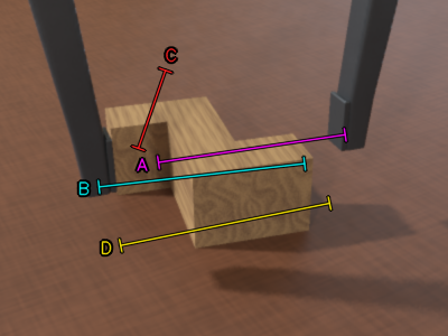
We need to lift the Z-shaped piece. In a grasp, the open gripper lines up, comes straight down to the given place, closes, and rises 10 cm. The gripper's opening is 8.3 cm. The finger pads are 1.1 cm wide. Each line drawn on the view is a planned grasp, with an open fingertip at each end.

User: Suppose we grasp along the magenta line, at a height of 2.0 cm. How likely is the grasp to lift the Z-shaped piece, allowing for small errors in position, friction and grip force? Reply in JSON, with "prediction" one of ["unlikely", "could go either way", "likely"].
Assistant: {"prediction": "likely"}
